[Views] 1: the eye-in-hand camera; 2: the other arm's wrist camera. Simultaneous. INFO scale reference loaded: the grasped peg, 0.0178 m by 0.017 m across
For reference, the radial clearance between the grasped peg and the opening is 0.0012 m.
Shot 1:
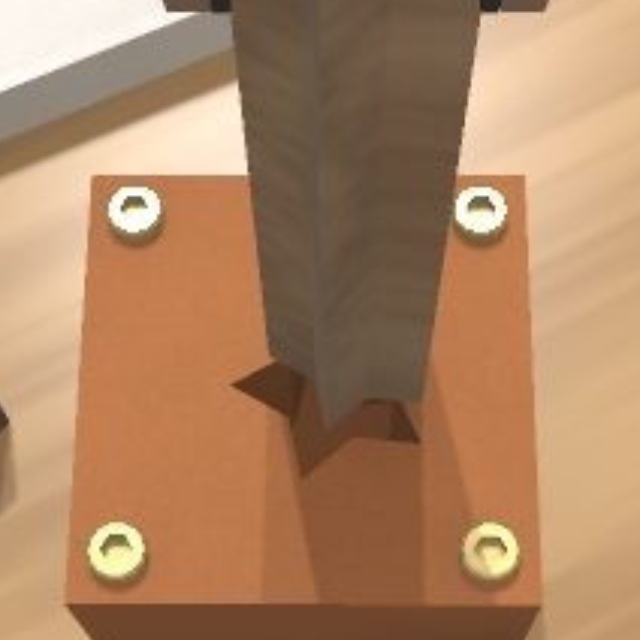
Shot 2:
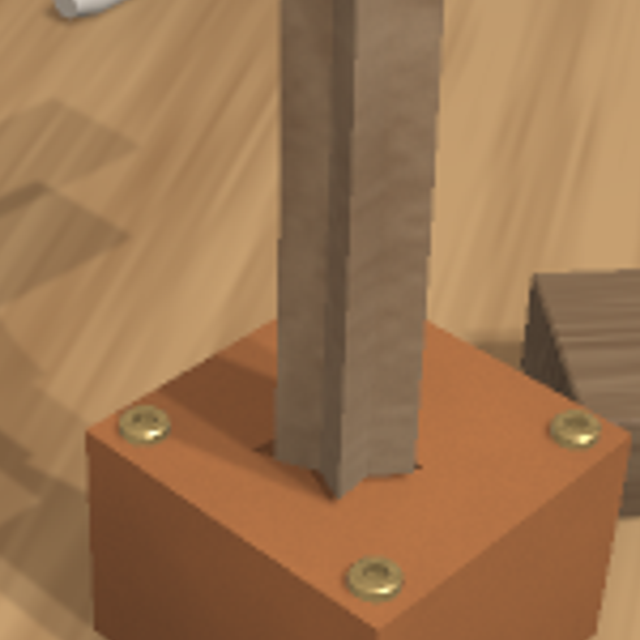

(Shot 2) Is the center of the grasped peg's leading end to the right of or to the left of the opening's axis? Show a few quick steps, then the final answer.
Lower end at [347, 452], opening at [340, 442]
Gap along the axis ≈ 1.3 mm
Pushed straight in, it lands at [346, 459]
Its miss has a component of 7.3 px to the right
Scale that way ≈ 7.74 px/mm
Offset = 7.3 / 7.74 = 0.9 mm
So: Right
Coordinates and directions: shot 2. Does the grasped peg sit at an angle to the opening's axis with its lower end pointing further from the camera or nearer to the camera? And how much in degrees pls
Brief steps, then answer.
Lower end at [347, 452]
50 mm back along its center line: [360, 113]
If it were straight, that would be at [366, 113]
The difference has a component of 0.1 px nearer to the camera
At about 4.41 px/mm, that's 0.1 / 4.41 = 0.0 mm
Its upper end leans asin(0.0 / 50) = 0° that way
So: 0°
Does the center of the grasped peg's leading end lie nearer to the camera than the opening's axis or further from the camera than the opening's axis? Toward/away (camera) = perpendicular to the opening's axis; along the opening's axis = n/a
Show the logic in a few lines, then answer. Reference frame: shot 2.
Shot 2: lower end at [347, 452], opening at [340, 442]
Shot 1: lower end at [353, 356], opening at [335, 385]
Let g be the gap along the axis, d the offset away from shot 2's camera, and s the offset to the right in shot 2
s ≈ 0.9 mm
In shot 2 it looks -1.2 mm out along the axis: 0.77 g + 0.64 d = -1.2
In shot 1 it looks 3.1 mm out along the axis: 0.37 g - 0.58 d + 0.72 s = 3.1
Solving: g = 1.3 mm, d = -3.4 mm
So: Nearer
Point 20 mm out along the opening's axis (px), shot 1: [333, 309]
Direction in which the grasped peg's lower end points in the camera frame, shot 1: [-0.01, 0.32, 0.95]
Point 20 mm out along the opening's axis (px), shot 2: [347, 318]
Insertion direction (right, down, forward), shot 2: [0.02, 0.85, 0.53]
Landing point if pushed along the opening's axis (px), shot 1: [353, 360]
